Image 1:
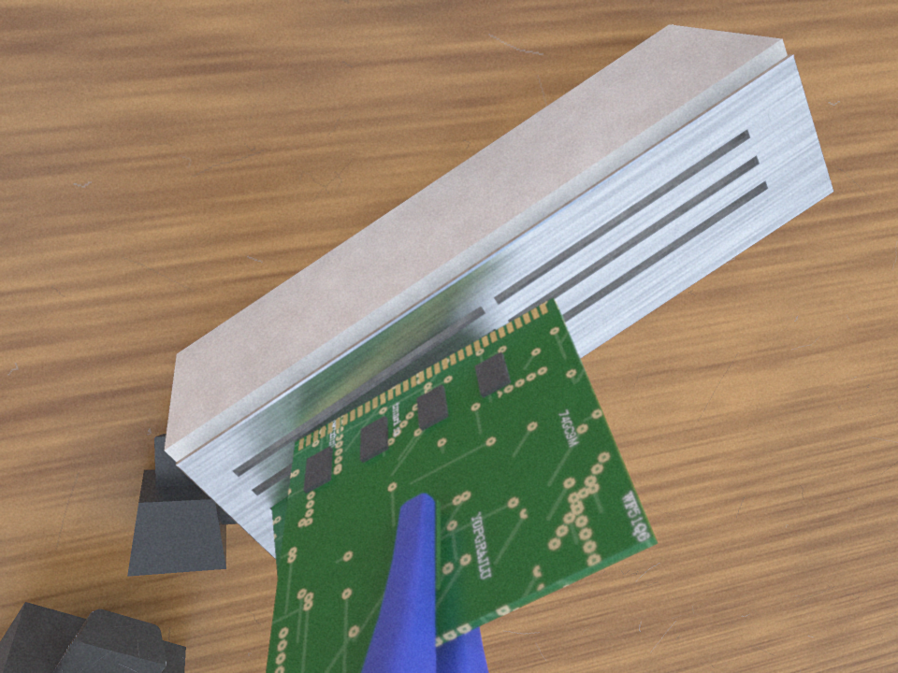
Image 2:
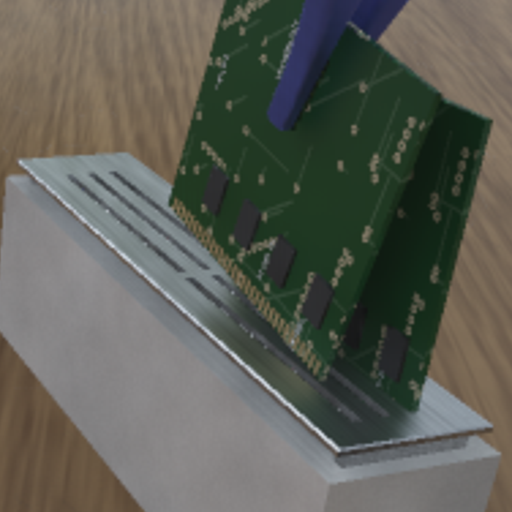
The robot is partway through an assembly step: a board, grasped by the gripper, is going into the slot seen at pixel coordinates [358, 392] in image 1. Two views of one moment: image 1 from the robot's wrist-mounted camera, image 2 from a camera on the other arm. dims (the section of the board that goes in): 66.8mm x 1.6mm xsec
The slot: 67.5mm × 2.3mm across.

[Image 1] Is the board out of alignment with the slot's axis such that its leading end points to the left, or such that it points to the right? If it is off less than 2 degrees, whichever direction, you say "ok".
Right
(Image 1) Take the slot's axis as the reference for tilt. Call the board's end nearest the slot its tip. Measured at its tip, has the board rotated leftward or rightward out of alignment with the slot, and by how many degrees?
Rightward, 11°
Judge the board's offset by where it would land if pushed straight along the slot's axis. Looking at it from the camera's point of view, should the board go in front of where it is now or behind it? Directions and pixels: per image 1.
behind
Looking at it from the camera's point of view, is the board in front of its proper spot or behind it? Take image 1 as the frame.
front
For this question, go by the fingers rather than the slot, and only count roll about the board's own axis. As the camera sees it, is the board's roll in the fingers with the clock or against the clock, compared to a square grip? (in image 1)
with the clock
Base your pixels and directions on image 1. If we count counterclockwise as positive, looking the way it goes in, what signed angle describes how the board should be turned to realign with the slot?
-2°
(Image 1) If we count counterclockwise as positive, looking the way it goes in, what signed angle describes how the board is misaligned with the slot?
2°
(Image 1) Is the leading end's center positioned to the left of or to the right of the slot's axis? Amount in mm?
14.1 mm right
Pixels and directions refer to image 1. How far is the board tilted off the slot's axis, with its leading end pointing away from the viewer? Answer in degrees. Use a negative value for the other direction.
-3
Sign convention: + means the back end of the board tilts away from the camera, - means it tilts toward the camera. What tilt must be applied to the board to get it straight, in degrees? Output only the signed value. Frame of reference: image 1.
-3
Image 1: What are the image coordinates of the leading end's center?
(420,374)
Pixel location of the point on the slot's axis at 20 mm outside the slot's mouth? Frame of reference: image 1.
(373,440)
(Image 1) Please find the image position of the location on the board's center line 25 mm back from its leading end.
(427,450)
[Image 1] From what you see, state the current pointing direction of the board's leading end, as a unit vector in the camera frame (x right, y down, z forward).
[-0.09, -0.53, 0.84]
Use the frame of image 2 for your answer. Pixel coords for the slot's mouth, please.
(264,342)
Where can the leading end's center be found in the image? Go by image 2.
(240,285)
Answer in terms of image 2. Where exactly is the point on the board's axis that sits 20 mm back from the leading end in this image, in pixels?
(265,211)
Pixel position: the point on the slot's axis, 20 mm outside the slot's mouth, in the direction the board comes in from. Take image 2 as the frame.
(280,258)
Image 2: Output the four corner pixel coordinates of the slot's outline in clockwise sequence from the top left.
(186,279), (194,278), (359,418), (350,420)
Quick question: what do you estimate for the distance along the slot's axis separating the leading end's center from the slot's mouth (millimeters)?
6.8
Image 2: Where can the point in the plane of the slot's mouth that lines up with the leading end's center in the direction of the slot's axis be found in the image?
(235,312)
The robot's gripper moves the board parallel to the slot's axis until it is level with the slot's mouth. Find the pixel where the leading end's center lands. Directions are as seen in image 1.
(413,360)
